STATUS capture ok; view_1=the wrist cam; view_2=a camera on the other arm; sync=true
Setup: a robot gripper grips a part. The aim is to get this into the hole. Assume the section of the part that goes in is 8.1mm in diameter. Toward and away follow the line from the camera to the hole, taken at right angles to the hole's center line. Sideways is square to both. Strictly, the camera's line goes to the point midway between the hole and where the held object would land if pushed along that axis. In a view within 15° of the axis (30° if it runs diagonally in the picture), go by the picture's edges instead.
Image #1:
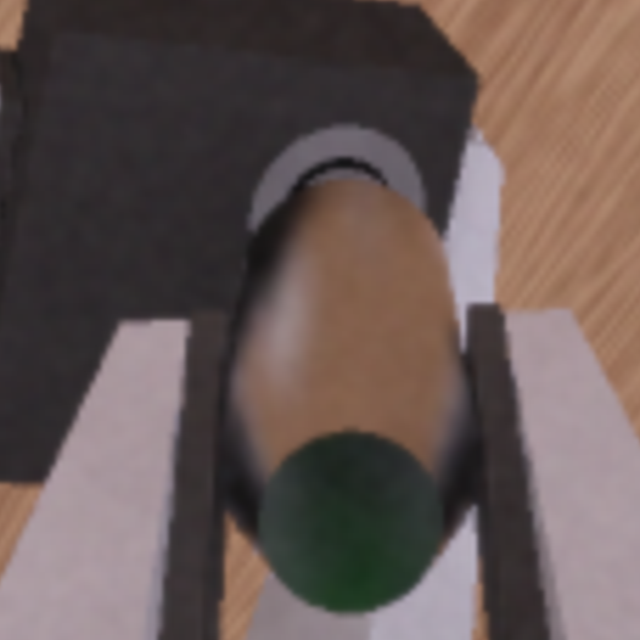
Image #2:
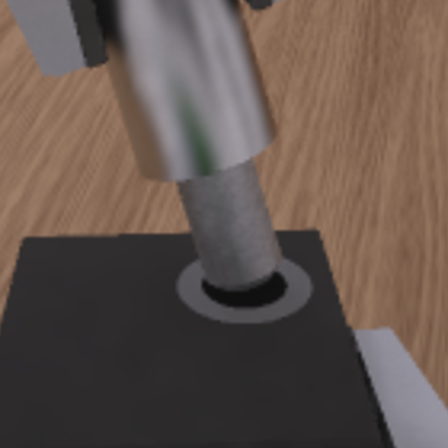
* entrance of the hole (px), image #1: [337, 211]
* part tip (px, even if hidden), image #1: [343, 216]
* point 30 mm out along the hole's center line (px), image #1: [459, 432]
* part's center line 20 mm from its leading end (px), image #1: [346, 317]
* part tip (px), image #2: [246, 276]
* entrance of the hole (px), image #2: [244, 285]
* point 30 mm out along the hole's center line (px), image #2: [243, 1]
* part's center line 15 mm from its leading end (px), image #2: [205, 139]
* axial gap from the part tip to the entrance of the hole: 0.09 cm
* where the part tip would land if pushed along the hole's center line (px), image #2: [246, 284]
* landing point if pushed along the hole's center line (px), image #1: [340, 211]

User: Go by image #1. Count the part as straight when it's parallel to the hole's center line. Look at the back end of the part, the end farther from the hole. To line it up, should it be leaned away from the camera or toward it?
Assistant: Away

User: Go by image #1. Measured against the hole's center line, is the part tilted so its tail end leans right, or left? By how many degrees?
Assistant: 9° left

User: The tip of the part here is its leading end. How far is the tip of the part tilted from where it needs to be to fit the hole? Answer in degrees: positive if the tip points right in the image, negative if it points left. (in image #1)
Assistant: +9°

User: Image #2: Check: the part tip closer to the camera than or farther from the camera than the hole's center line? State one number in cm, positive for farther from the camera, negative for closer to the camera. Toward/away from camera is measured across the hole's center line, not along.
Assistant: 0.01

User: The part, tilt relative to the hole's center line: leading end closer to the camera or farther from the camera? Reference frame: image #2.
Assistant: closer
